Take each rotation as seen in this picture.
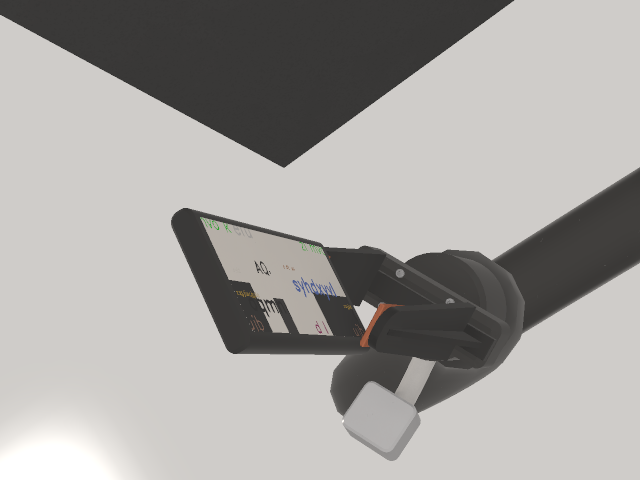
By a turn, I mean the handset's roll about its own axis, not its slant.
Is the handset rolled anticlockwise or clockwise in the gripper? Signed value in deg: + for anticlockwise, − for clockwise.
-31
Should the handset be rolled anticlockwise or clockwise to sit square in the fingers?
anticlockwise
